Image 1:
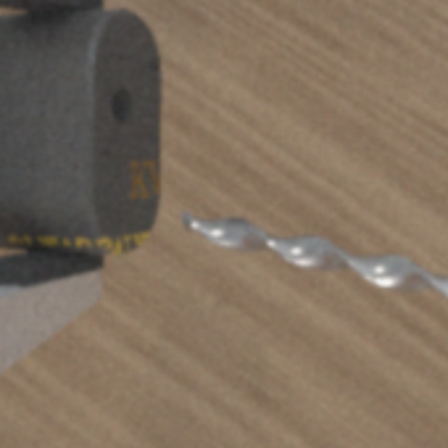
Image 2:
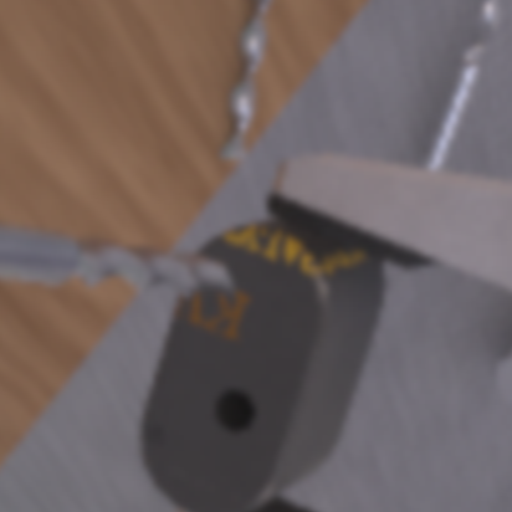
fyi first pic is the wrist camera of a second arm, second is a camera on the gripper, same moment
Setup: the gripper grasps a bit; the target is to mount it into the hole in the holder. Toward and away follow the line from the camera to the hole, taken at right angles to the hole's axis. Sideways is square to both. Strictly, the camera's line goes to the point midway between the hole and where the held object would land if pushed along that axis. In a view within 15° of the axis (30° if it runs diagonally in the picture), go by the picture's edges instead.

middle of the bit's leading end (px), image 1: [186, 221]
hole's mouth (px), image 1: [122, 105]
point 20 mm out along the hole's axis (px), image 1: [273, 104]
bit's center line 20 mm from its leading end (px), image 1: [340, 259]
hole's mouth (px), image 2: [235, 410]
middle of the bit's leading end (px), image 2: [222, 280]
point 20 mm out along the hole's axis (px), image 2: [144, 455]
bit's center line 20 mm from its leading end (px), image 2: [133, 268]
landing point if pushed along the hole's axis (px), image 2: [254, 270]
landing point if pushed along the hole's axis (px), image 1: [132, 220]
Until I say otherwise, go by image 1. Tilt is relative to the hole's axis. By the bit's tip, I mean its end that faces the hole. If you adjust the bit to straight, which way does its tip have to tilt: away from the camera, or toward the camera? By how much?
Away from the camera, 2 degrees
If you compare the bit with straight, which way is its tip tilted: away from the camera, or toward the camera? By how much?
Toward the camera, 2 degrees
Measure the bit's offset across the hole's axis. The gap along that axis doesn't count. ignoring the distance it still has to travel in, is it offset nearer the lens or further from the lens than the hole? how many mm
further from the lens, 2.6 mm
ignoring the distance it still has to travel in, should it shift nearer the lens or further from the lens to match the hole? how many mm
nearer the lens, 2.6 mm
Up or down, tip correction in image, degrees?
Down 11°
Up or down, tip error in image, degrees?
Up 11°
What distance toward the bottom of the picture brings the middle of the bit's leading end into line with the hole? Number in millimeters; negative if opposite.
-13.8
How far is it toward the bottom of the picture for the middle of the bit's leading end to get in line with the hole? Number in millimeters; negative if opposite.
-13.8
